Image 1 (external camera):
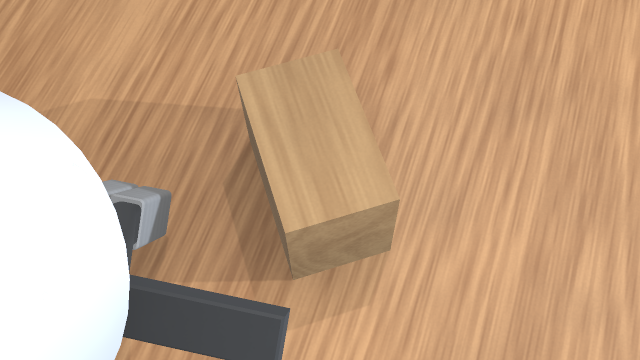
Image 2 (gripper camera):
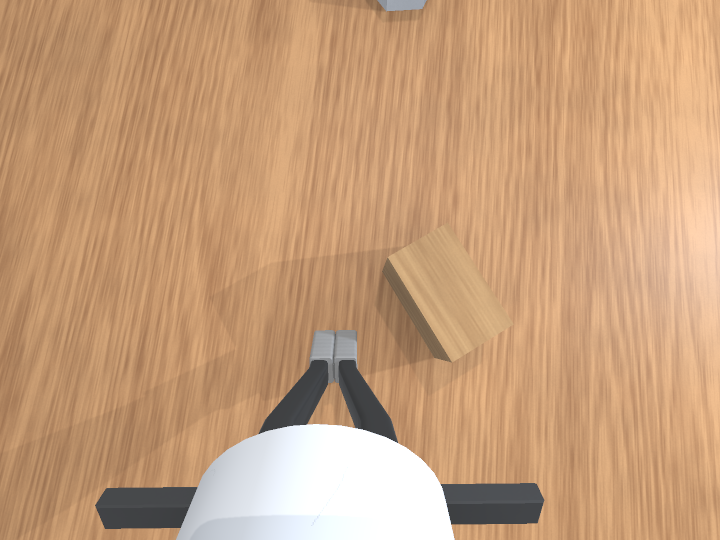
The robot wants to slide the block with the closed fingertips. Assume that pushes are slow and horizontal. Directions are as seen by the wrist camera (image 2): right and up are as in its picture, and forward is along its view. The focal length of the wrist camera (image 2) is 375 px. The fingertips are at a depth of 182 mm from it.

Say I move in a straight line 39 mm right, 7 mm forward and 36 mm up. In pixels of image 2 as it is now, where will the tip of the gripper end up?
(413, 267)

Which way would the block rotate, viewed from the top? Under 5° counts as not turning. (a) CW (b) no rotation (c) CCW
a

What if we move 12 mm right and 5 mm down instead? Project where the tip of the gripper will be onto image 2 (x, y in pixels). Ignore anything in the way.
(359, 353)

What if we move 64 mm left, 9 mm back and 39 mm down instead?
(195, 430)

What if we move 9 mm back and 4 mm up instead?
(334, 336)

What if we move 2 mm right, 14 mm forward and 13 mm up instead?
(340, 312)

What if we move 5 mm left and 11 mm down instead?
(325, 365)
